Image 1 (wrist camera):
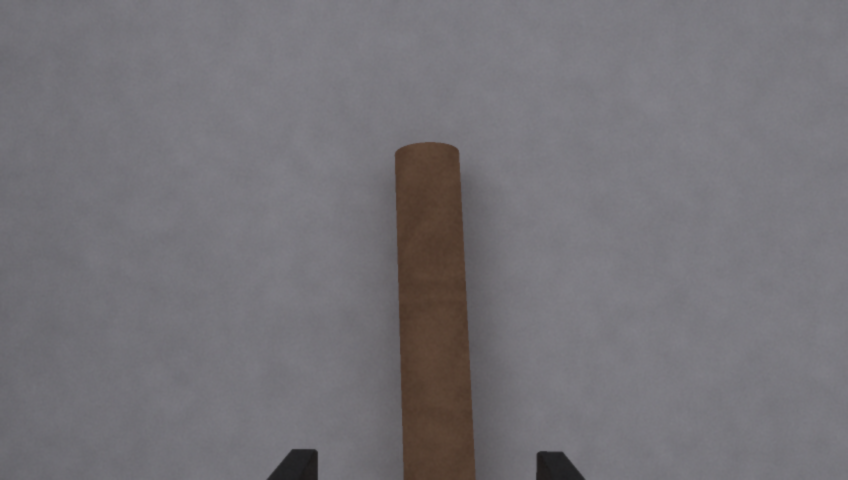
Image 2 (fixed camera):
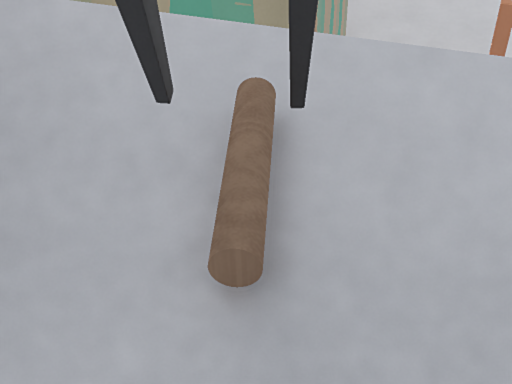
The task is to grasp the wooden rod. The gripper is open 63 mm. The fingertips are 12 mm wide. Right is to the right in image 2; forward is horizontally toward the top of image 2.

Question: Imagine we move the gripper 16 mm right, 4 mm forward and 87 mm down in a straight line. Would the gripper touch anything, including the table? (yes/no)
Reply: yes
